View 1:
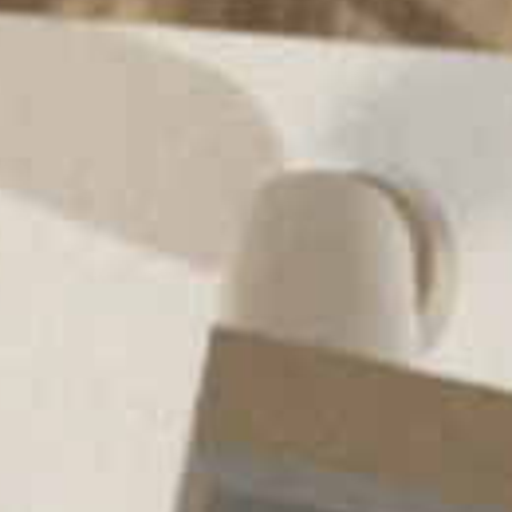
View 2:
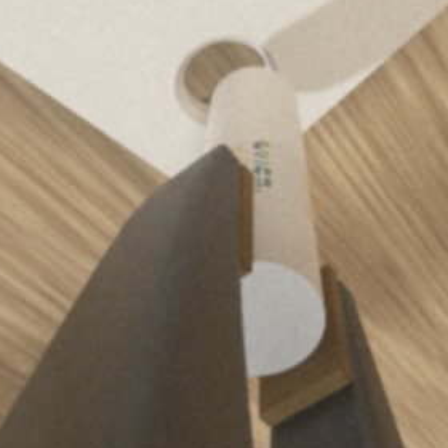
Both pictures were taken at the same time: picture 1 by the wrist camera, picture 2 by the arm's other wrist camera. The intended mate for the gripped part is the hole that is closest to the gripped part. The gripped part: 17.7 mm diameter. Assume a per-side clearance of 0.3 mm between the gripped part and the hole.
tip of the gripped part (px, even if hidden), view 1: [318, 257]
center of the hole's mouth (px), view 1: [347, 271]
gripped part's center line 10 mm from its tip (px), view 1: [316, 305]
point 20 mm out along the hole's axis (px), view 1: [355, 311]
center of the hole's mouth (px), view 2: [227, 85]
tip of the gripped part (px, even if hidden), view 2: [254, 107]
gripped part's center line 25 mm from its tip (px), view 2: [254, 160]
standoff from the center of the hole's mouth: 1.02 cm
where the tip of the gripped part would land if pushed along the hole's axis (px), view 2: [247, 81]
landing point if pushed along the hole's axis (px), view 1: [316, 239]
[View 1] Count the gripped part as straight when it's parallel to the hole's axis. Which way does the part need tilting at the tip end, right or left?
Left
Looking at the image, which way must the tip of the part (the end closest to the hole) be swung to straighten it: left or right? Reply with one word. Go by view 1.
left
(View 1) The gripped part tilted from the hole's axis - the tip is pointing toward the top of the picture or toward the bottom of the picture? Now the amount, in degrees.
14.0° up
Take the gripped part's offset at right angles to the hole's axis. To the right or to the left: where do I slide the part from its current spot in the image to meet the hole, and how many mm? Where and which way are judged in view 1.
To the right, 3.1 mm
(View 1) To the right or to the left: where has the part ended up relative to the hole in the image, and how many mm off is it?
To the left, 3.1 mm
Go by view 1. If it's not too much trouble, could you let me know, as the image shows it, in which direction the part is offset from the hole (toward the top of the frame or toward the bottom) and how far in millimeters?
Toward the top of the frame, 2.9 mm
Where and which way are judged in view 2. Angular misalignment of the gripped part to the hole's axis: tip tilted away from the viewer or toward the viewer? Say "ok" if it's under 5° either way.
away
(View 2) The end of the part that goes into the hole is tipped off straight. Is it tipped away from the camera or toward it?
away
